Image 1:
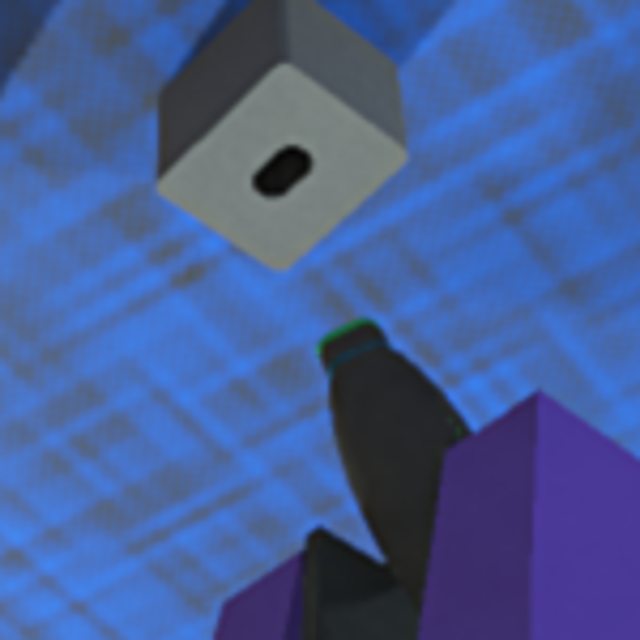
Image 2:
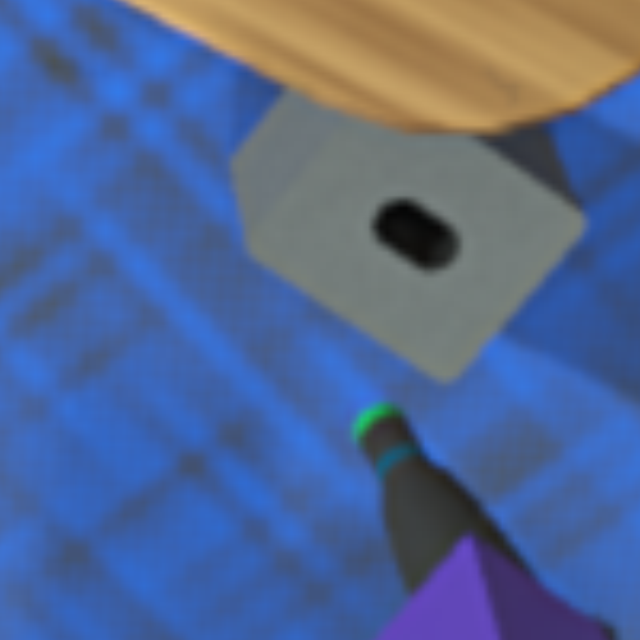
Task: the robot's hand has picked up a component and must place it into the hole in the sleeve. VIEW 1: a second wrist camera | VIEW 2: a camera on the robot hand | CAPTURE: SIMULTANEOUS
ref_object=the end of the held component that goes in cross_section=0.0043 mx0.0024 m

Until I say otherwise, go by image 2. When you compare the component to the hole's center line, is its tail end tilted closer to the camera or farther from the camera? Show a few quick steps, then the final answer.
Leading end at (386, 437)
10 mm back along its center line: (465, 580)
If it were straight, that would be at (413, 552)
The difference has a component of 46.4 px farther from the camera
At about 20.35 px/mm, that's 46.4 / 20.35 = 2.3 mm
Its tail end leans asin(2.3 / 10) = 13° that way, so its leading end points closer to the camera
Answer: farther
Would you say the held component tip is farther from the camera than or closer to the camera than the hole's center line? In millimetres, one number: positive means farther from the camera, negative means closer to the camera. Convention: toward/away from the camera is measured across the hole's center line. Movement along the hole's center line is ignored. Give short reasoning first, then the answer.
Image 2: leading end at (386, 437), hole at (416, 235)
Image 1: leading end at (348, 341), hole at (282, 172)
Let g be the gap along the axis, d the offset away from image 2's camera, and s the offset to the right in image 2
s ≈ -3.7 mm
In image 2 it looks 8.2 mm out along the axis: 0.44 g + 0.9 d + 0.02 s = 8.2
In image 1 it looks 10.2 mm out along the axis: 0.6 g - 0.12 d - 0.79 s = 10.2
Solving: g = 12.7 mm, d = 3.0 mm
Answer: +3.0
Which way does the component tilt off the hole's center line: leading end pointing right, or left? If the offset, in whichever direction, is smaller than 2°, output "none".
left
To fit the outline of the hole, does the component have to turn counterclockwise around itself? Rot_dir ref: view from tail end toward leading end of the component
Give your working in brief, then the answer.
Across its leading end, its midline runs from (362, 451) to (410, 424)
Matched to the hole, that would run from (369, 457) to (403, 418)
So it's rolled about 28° clockwise
Answer: yes
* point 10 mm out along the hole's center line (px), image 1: (287, 272)
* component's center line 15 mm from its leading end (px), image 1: (414, 465)
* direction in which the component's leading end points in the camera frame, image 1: [-0.28, -0.55, 0.79]
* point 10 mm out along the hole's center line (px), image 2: (444, 330)
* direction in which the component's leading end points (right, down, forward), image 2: [-0.32, -0.60, 0.73]
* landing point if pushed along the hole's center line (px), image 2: (354, 310)
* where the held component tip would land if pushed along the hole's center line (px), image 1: (338, 211)
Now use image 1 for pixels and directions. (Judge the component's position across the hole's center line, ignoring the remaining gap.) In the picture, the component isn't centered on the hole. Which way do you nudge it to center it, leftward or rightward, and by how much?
Leftward, 3.4 mm
